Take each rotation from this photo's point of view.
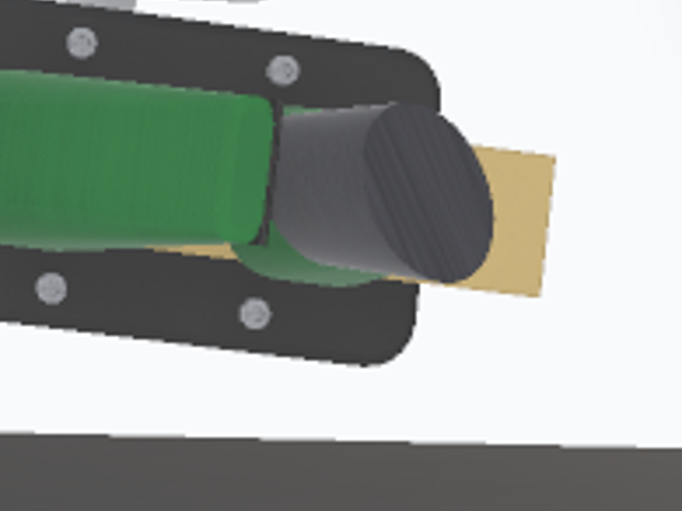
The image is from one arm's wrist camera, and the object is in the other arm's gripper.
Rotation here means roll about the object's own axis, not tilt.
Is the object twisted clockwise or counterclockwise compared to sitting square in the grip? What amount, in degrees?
30 degrees counterclockwise

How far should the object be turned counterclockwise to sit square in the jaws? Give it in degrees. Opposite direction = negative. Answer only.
-30
